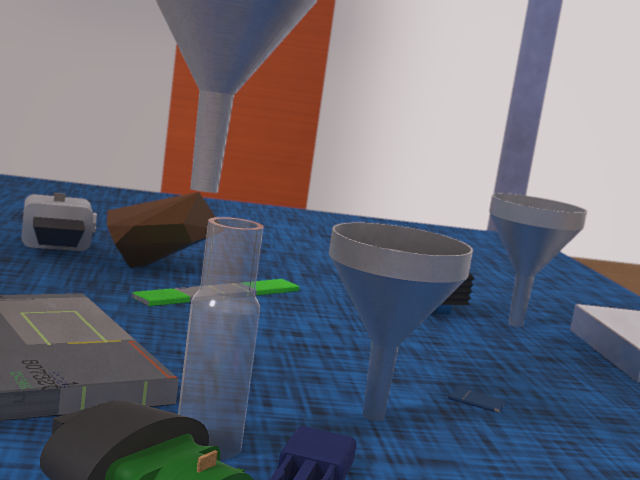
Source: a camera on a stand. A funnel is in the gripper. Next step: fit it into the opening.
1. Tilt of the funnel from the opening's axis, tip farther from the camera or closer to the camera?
Closer

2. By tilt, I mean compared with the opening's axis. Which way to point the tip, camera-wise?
Away from the camera.

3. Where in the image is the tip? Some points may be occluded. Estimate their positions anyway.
(204, 190)

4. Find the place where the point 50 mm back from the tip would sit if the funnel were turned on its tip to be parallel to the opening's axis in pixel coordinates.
(222, 32)

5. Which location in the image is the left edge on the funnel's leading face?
(190, 188)

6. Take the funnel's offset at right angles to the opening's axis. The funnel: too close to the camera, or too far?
Too close

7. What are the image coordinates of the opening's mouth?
(236, 223)

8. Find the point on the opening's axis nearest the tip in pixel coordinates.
(240, 191)

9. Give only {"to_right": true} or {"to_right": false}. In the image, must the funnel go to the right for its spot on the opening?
{"to_right": true}

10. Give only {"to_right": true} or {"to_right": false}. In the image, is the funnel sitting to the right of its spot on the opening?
{"to_right": false}

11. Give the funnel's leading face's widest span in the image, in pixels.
27 px

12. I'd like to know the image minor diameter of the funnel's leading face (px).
2 px

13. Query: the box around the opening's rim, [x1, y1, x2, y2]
[214, 218, 258, 228]

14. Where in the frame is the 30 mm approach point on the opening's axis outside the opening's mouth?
(247, 134)

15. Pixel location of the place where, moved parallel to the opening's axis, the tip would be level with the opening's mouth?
(200, 224)

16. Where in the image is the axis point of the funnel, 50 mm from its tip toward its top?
(224, 34)
